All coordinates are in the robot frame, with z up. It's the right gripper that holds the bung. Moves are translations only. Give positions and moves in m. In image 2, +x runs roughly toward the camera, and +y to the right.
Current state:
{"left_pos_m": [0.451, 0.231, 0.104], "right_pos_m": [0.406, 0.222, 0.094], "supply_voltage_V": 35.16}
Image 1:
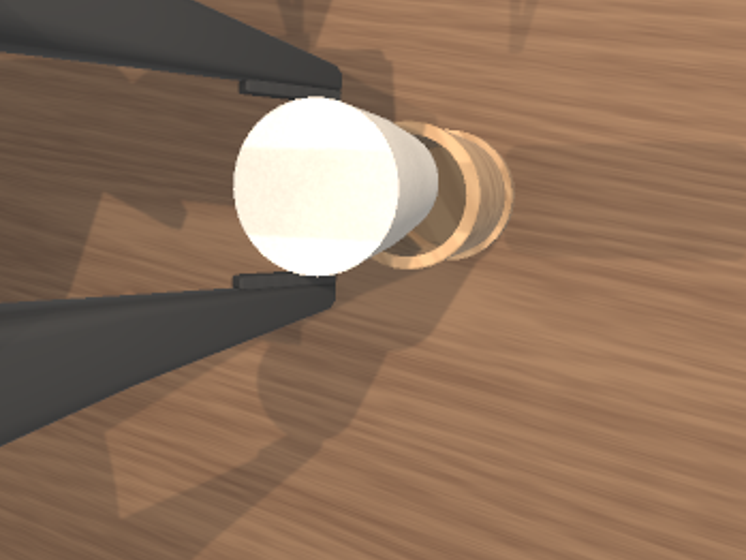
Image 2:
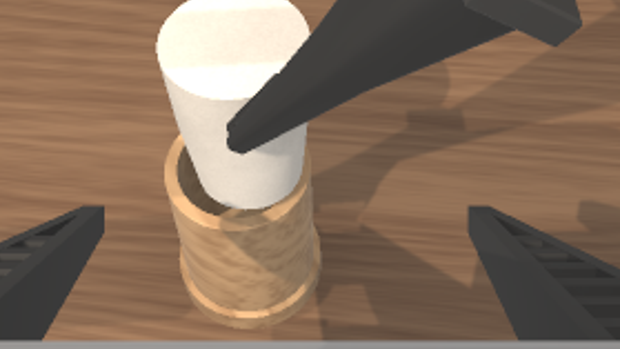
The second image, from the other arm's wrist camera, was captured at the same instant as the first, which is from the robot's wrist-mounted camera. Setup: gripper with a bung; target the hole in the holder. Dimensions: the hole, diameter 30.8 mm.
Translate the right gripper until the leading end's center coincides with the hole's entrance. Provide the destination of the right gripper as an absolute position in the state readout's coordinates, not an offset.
[0.403, 0.219, 0.089]
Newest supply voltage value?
35.16 V
